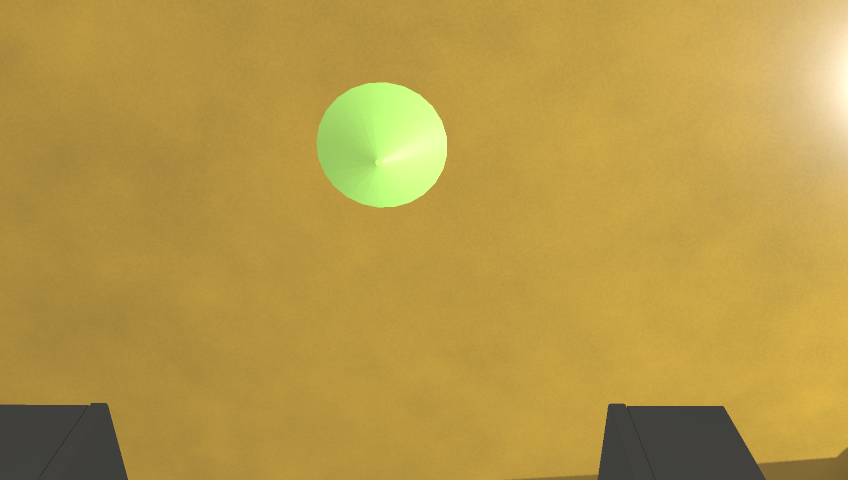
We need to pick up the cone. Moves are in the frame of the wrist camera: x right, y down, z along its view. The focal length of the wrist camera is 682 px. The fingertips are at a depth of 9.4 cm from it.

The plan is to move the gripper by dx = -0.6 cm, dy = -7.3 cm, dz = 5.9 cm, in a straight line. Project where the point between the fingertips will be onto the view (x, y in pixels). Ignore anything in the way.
(358, 54)

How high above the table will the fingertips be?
5.4 cm

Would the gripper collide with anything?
No

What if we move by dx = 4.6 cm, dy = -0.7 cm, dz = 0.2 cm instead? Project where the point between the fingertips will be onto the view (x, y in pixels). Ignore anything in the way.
(689, 415)

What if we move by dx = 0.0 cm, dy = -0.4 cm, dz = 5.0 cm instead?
(383, 370)
